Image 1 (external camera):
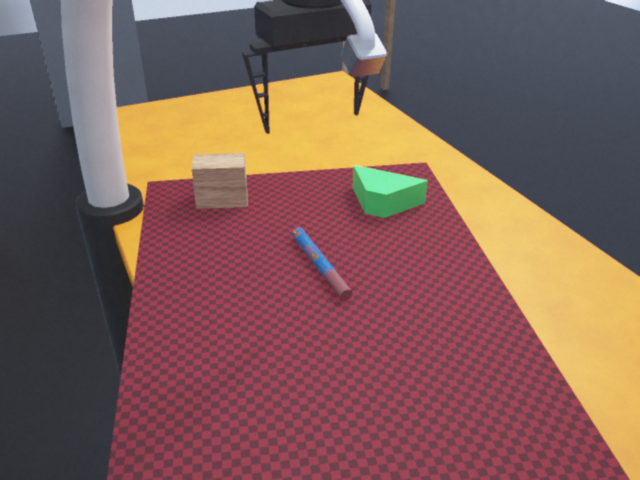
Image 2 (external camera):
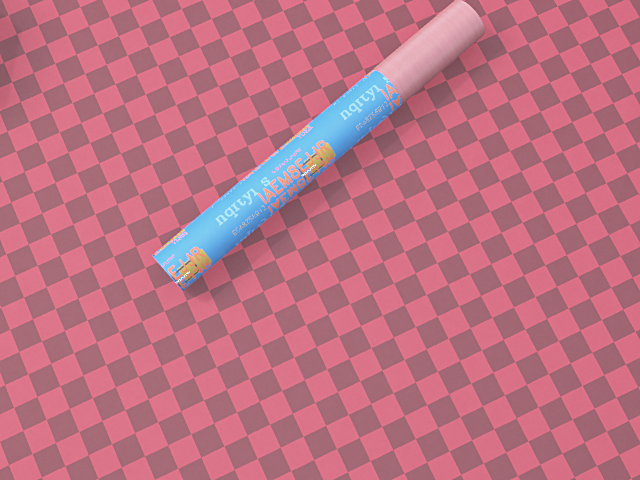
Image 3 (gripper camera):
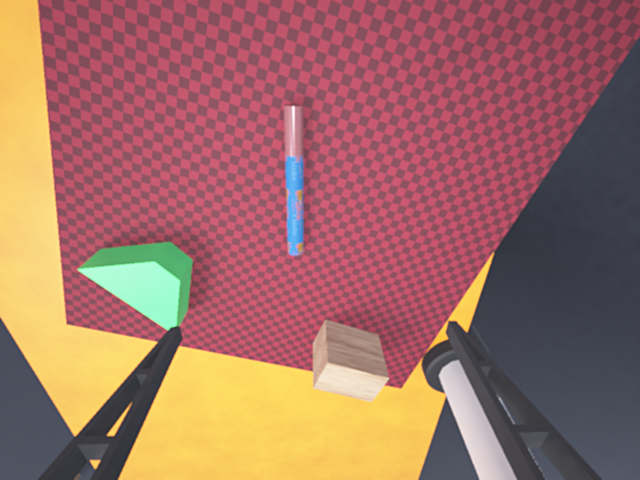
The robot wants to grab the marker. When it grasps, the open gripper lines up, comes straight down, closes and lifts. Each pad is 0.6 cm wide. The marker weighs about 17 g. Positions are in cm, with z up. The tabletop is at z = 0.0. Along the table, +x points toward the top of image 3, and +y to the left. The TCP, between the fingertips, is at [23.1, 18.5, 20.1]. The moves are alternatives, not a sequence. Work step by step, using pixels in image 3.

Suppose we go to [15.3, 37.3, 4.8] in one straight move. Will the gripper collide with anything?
Path of the gripper's tip: [315, 329] to [106, 273]
Height above the table: 20.1 cm to 4.8 cm
Nothing is in the way.
Answer: No.

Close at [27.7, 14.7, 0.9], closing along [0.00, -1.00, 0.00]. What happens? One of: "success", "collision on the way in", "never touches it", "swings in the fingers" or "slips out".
Open fingertips: [298, 121] and [415, 120]
Their height above the table: 0.9 cm
Way in: a finger hits the marker at [294, 118].
Answer: collision on the way in

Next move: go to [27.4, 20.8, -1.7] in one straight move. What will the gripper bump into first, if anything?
Path of the gripper's tip: [315, 329] to [286, 119]
Height above the table: 20.1 cm to -1.7 cm
After 20.7 cm, a finger hits the table at [347, 122].
Answer: The table

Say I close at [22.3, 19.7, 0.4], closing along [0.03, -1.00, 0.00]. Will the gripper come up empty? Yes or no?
Open fingertips: [247, 183] and [353, 179]
Their height above the table: 0.4 cm
Way in: clear.
The fingers overlap it by 1.2 cm from their tips.
Width at the pads: 1.5 cm
Once gripped, the pads press on it head-on.
Weight: about 17 g
Center of mass: [294, 186], 0.4 cm horizontally from the middle of where it's gripped
The pads can hold that.
Answer: No

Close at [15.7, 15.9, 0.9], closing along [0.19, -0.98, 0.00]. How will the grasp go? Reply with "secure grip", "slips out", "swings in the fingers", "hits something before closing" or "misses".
Open fingertips: [292, 253] and [387, 235]
Their height above the table: 0.9 cm
Way in: a finger hits the marker at [291, 255].
Answer: hits something before closing

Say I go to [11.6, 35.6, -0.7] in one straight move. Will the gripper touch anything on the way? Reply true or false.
Path of the gripper's tip: [315, 329] to [160, 271]
Height above the table: 20.1 cm to -0.7 cm
After 23.0 cm, a finger hits the trapezoidal block at [117, 275].
Answer: true
